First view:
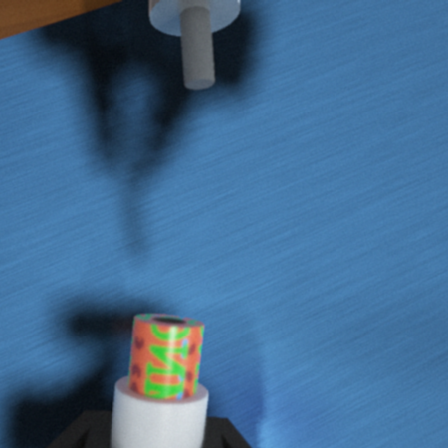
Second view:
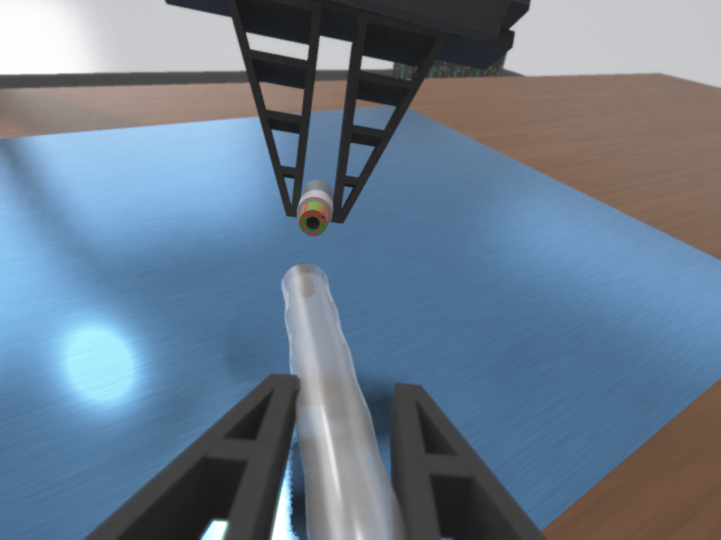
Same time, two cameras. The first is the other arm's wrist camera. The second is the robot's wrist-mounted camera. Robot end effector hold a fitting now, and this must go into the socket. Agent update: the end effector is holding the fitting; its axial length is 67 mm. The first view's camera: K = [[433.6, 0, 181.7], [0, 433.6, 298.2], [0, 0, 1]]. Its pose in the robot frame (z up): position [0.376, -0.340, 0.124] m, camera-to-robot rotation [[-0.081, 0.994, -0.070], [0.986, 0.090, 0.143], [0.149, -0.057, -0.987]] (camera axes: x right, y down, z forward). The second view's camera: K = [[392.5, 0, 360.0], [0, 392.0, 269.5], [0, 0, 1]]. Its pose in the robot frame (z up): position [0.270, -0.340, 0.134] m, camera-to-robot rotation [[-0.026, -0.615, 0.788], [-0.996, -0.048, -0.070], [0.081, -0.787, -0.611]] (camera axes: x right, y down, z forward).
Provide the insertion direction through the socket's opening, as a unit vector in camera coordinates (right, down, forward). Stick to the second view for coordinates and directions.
[-0.04, -0.46, 0.89]
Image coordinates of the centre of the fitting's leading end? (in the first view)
(199, 83)
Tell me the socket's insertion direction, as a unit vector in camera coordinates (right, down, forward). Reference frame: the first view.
[-0.11, 0.99, 0.12]
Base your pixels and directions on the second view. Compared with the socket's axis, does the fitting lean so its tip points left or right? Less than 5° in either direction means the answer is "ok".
Left
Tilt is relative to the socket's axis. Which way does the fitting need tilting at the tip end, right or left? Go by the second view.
Right
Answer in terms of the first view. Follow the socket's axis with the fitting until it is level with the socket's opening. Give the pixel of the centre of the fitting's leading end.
(174, 318)
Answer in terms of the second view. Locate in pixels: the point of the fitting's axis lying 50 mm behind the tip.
(337, 440)
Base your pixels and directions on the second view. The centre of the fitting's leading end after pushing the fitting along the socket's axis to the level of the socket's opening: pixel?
(310, 226)
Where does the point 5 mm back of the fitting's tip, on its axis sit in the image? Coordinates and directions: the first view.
(196, 39)
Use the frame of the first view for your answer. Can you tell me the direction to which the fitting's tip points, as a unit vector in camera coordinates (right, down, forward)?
[0.08, 0.99, 0.13]
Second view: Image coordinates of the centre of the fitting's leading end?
(301, 268)
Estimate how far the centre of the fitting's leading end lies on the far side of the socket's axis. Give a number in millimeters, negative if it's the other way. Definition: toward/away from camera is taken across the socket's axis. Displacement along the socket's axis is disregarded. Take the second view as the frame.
1.3
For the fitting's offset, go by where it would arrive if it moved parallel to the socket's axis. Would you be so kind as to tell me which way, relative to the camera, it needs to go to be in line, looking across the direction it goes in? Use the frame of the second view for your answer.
Toward the camera
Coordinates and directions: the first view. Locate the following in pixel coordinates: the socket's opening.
(169, 320)
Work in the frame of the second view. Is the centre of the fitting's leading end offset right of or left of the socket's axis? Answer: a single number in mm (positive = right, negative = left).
-0.6
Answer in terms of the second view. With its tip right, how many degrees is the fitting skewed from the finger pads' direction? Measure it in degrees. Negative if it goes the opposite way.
-14
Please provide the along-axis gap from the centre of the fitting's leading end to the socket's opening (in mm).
28.6 mm
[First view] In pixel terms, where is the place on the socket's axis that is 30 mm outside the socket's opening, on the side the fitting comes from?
(196, 66)
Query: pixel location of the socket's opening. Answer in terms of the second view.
(312, 223)
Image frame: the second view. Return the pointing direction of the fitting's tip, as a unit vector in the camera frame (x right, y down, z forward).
[-0.22, -0.47, 0.86]
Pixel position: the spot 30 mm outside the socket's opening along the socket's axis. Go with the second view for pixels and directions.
(304, 266)
